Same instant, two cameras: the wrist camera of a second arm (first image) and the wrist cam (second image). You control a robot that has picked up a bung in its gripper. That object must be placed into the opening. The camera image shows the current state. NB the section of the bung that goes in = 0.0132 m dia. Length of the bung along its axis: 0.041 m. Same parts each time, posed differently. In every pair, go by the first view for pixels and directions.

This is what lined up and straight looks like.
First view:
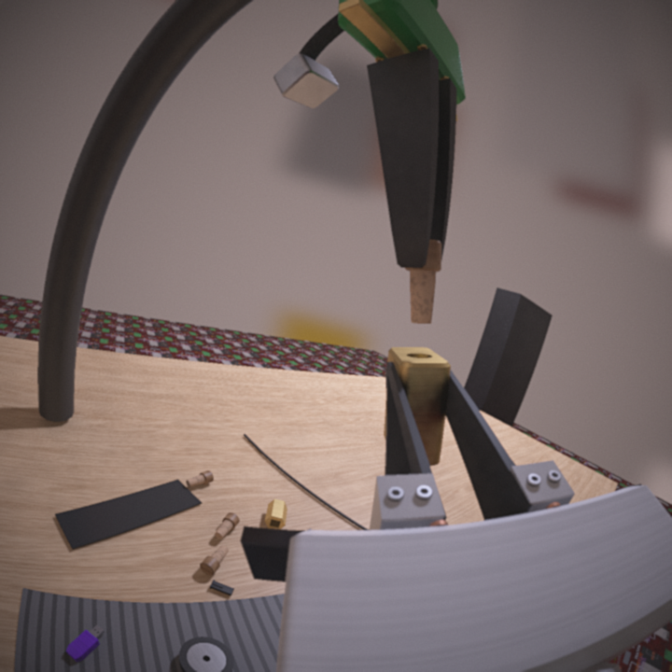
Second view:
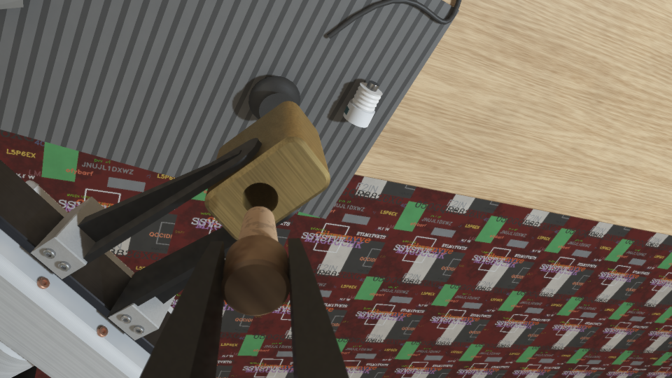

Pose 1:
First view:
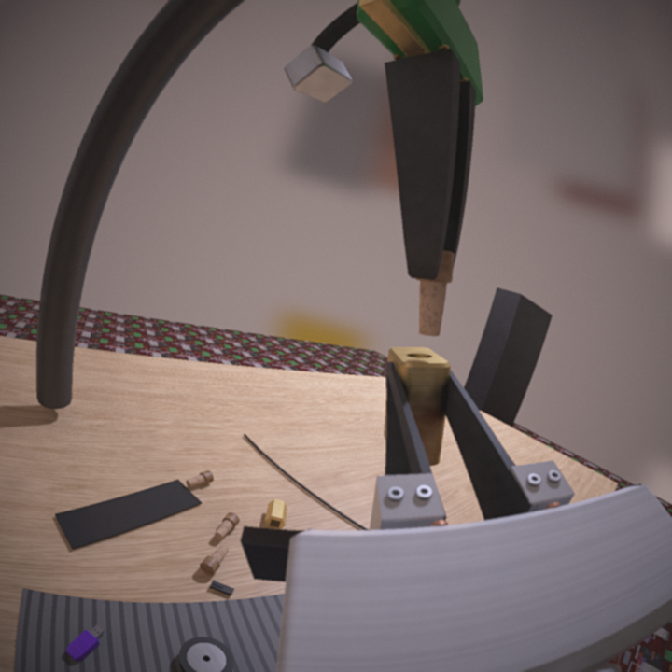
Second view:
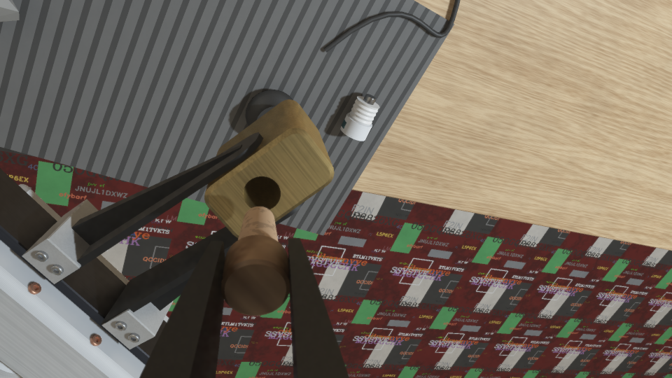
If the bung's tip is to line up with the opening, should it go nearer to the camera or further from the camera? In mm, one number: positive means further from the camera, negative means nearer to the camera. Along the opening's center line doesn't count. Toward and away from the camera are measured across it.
3

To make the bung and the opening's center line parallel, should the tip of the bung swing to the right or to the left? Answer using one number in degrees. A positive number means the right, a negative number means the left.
2

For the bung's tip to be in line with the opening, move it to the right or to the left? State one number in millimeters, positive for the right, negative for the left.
-4

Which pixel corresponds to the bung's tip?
(429, 334)

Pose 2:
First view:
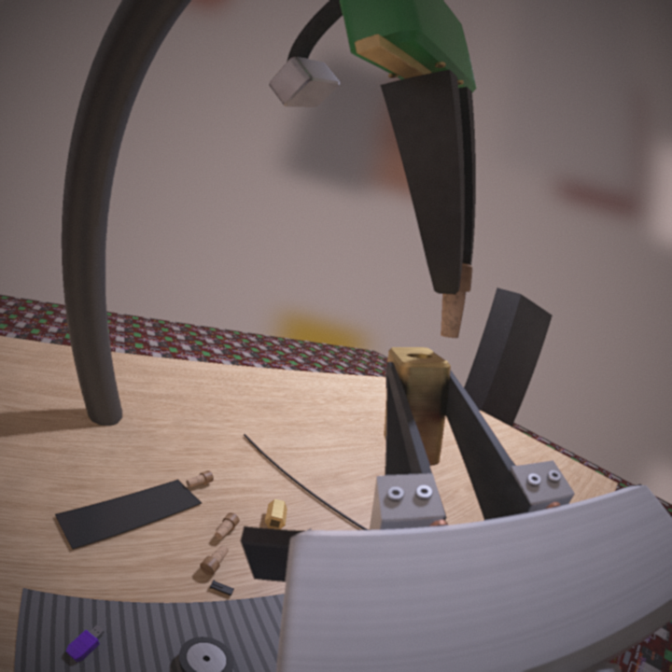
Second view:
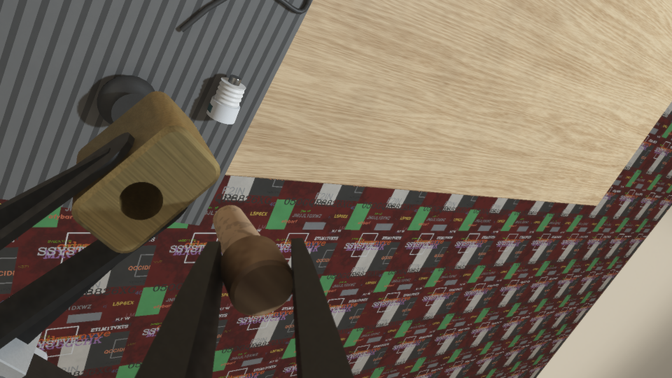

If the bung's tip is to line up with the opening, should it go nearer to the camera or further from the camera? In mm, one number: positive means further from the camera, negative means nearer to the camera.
-22

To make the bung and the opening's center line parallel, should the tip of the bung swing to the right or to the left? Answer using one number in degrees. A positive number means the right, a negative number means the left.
4

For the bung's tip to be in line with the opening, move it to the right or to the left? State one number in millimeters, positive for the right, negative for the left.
-16

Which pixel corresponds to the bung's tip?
(449, 336)

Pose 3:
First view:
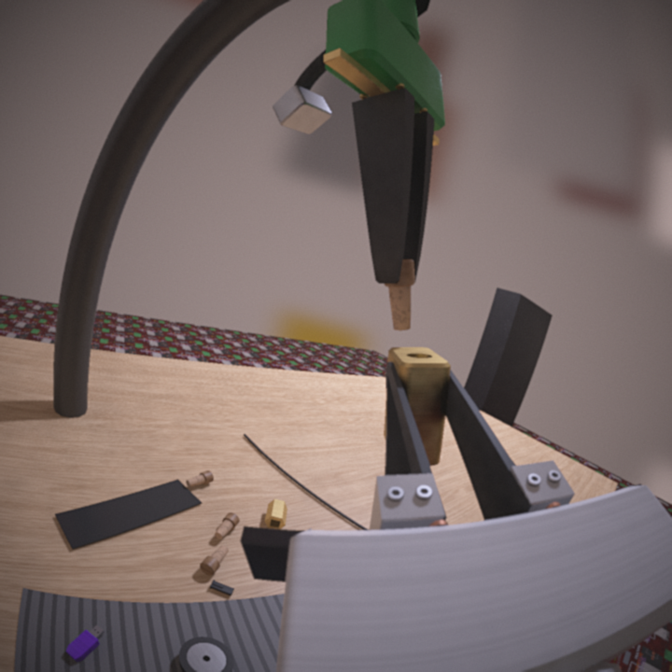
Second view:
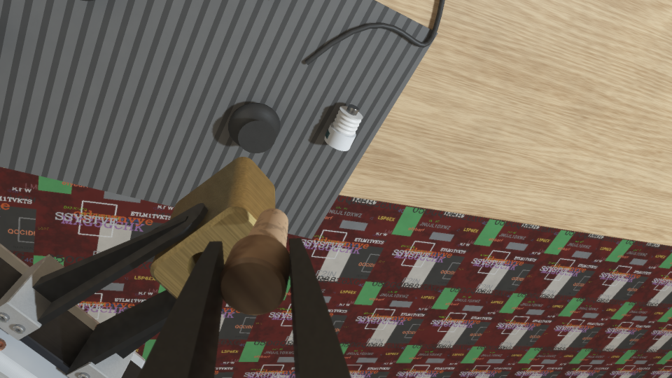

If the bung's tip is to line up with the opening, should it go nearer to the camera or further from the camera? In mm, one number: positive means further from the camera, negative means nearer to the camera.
-33

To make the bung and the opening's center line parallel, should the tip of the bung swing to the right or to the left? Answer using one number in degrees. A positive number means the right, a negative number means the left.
-5

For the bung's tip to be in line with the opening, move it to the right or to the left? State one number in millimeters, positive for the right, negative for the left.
10

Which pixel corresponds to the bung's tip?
(402, 328)
